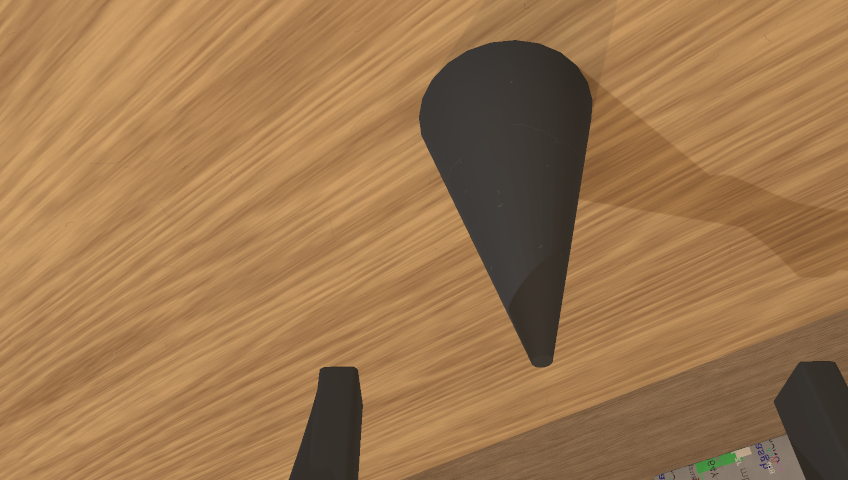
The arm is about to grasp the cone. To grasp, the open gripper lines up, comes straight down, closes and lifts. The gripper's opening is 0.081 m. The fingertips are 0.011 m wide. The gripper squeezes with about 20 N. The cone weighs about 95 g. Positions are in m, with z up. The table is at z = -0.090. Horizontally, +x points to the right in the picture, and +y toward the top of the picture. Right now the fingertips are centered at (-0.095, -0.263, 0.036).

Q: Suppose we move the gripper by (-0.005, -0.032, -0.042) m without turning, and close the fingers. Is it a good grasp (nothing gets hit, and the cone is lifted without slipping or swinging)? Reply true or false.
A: true

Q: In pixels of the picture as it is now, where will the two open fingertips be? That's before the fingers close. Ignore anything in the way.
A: (360, 315) and (663, 312)

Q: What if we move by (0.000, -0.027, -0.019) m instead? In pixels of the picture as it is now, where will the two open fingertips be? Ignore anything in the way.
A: (372, 380) and (711, 376)

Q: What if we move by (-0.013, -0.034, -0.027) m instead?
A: (323, 368) and (642, 364)
